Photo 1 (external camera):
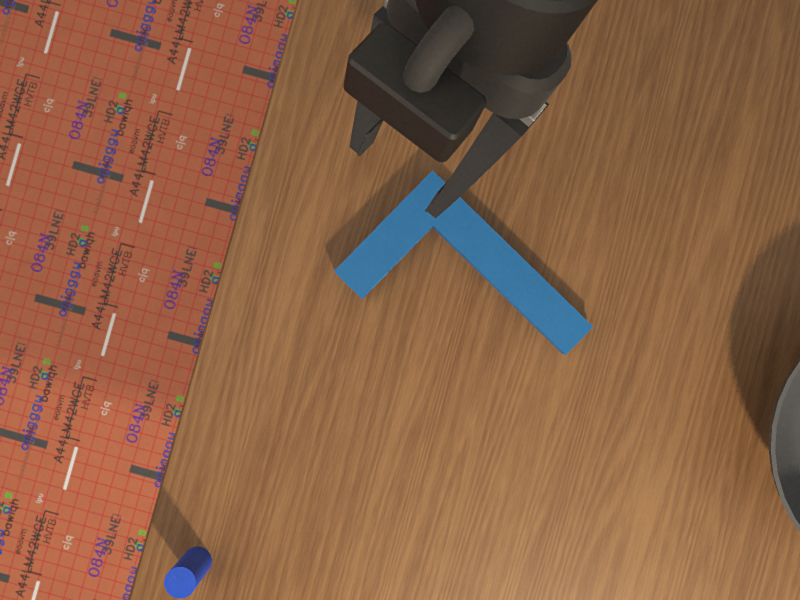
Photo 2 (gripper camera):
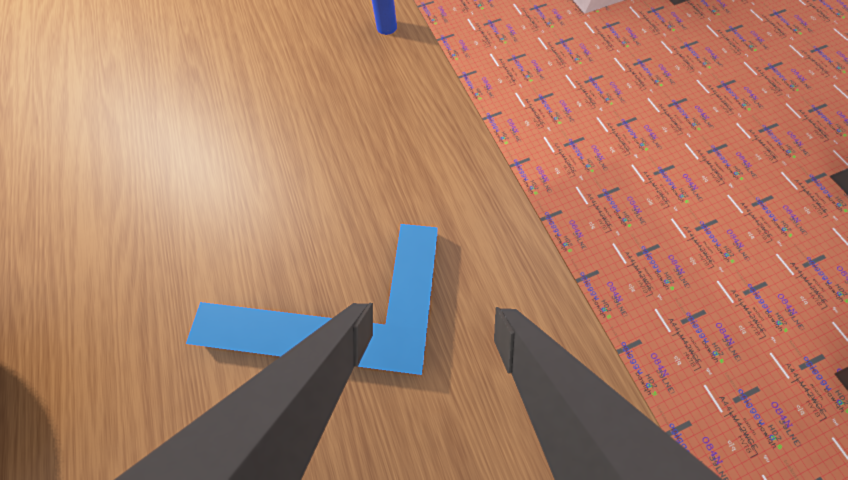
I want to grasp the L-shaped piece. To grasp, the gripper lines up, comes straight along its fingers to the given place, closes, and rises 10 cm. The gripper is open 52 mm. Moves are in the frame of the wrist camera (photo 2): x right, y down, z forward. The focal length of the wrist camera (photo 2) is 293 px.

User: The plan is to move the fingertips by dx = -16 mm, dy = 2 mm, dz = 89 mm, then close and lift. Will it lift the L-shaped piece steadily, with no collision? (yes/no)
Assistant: yes

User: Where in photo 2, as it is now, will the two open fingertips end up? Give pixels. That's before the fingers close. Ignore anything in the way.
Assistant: (371, 288) and (442, 291)

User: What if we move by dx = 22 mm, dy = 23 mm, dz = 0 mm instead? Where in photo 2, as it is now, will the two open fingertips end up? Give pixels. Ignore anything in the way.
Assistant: (423, 372) and (546, 378)

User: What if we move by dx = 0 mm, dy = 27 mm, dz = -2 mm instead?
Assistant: (372, 384) and (495, 390)

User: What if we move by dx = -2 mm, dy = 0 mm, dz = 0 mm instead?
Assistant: (369, 320) and (490, 325)

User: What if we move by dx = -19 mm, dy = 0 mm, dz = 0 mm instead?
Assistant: (329, 319) and (450, 323)
